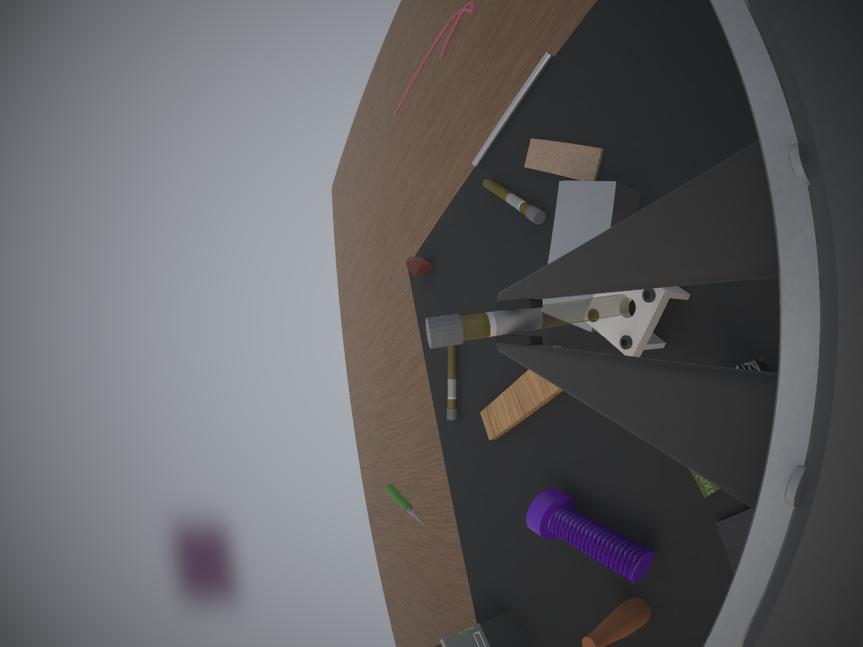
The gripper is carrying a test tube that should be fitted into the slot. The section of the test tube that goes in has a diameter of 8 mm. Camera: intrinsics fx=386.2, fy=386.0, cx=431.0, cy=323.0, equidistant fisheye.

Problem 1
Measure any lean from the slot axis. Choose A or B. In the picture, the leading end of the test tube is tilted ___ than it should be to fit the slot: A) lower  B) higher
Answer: B
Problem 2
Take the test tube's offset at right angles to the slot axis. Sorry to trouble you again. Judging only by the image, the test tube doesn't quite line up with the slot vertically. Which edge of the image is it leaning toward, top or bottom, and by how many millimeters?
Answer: Top, 1.3 mm
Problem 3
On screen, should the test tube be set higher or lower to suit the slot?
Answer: lower
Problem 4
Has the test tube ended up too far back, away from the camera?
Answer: No
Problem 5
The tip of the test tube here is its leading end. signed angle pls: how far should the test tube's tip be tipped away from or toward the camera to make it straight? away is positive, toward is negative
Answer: +18°
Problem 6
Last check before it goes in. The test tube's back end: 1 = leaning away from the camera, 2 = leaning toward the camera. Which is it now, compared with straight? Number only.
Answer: 1
